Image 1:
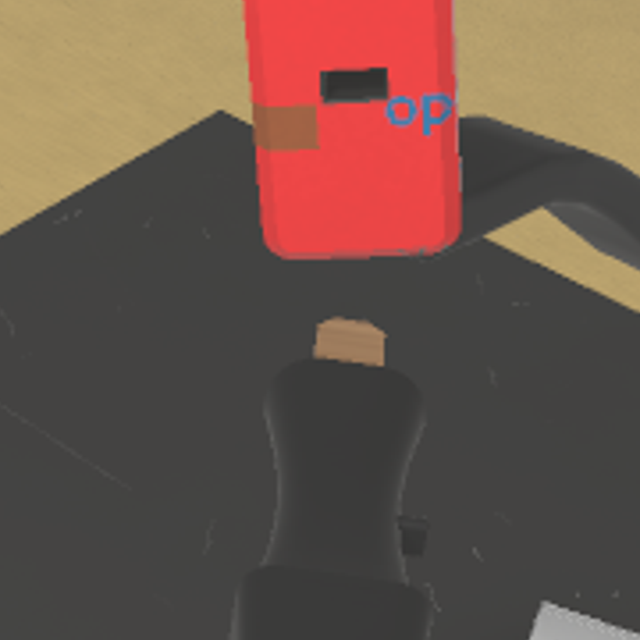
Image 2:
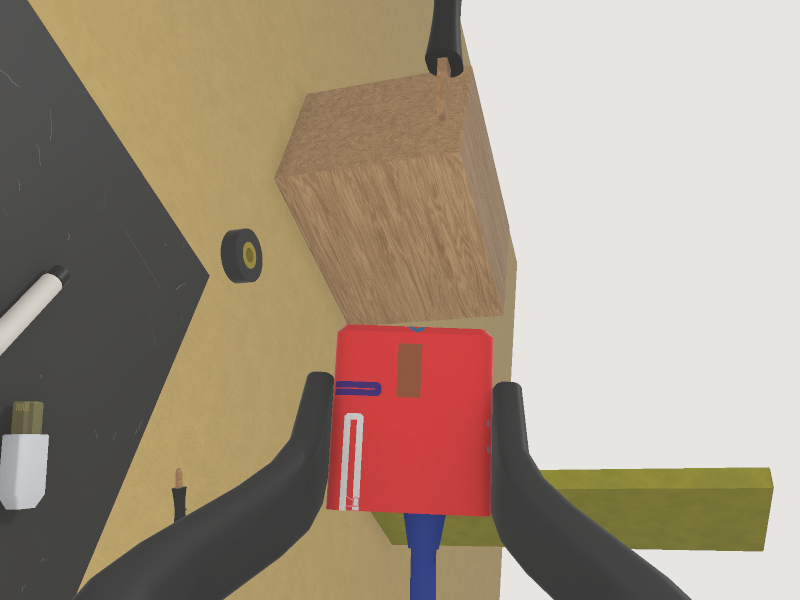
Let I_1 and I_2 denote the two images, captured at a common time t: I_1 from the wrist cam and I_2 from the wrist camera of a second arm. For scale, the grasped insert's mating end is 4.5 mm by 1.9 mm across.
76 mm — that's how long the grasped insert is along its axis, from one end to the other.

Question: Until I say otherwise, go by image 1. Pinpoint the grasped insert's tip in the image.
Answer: [350, 326]
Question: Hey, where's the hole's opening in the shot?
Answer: [354, 86]
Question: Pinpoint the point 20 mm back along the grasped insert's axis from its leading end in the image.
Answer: [340, 474]
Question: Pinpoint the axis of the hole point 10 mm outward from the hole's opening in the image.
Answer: [351, 136]
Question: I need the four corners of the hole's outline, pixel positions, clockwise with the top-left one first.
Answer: [322, 73], [384, 70], [386, 98], [324, 101]
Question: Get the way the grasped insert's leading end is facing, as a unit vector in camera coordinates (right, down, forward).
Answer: [0.07, -0.49, 0.87]
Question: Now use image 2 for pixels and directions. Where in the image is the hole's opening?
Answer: [430, 334]
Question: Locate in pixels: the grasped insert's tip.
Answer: [441, 118]
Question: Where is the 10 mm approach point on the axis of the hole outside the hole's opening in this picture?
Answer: [432, 282]
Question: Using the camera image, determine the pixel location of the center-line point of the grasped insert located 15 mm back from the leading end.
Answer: [445, 49]
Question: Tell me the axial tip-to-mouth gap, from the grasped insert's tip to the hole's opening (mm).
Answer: 43
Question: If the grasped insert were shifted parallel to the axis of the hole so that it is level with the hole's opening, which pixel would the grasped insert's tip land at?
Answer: [434, 334]
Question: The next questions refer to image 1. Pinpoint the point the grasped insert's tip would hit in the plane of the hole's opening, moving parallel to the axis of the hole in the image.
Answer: [364, 77]
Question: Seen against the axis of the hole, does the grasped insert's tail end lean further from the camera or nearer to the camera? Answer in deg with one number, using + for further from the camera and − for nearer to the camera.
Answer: -1
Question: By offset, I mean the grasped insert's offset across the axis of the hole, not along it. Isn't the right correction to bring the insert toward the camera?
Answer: No
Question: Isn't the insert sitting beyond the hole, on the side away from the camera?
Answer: No
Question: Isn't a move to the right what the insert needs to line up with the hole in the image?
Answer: No
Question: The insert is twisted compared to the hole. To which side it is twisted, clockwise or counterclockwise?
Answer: Clockwise
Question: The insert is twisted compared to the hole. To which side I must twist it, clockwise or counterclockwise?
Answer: Counterclockwise
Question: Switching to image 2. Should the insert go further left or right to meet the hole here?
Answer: left
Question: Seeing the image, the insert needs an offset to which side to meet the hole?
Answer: The left
